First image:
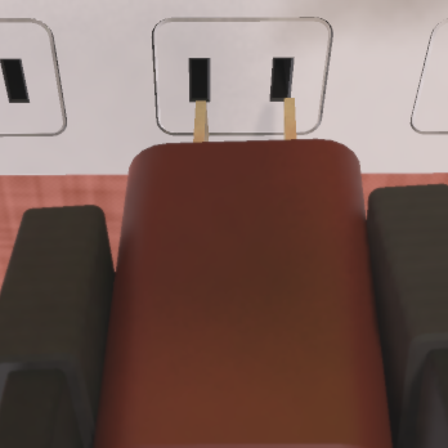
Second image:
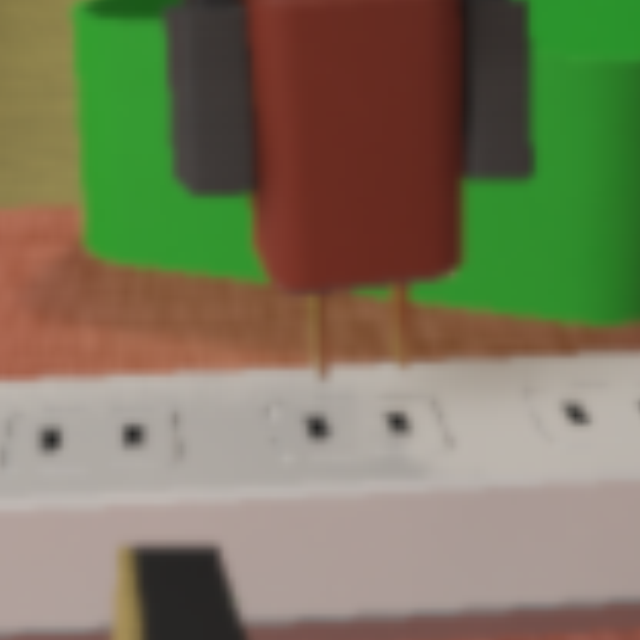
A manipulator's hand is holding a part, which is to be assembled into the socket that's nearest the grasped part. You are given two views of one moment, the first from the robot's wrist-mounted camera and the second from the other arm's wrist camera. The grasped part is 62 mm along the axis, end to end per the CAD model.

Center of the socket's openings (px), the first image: (240,80)
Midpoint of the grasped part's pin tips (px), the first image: (245,115)
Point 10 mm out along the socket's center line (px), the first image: (243,121)
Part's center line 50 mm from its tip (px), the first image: (243,412)
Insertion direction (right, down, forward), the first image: [-0.01, -0.78, 0.63]
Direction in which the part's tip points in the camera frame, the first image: [0.03, -0.80, 0.60]
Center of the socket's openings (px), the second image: (358,425)
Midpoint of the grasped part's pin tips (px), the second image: (361,367)
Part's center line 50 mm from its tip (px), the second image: (348,50)
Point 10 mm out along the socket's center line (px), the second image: (359,365)
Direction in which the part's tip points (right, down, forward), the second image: [0.11, 0.90, 0.43]
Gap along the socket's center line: 9 mm
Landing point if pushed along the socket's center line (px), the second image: (360,423)
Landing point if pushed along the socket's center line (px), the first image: (243,76)
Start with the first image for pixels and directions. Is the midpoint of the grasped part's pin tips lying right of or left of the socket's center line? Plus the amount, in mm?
0 mm
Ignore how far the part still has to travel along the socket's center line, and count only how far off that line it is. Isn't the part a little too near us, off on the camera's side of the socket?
Yes
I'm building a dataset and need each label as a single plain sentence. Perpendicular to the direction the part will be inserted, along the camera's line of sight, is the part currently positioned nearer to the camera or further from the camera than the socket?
It is positioned nearer to the camera.
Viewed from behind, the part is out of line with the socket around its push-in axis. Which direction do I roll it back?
Clockwise
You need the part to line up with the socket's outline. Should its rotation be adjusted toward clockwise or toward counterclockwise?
It should be adjusted toward clockwise.
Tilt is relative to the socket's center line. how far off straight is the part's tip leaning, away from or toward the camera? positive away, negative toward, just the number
-2°
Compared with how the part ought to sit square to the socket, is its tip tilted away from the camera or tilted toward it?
Toward it
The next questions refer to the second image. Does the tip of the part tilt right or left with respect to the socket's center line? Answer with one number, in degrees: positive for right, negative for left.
2
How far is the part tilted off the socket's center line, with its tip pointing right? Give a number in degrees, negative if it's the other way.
2
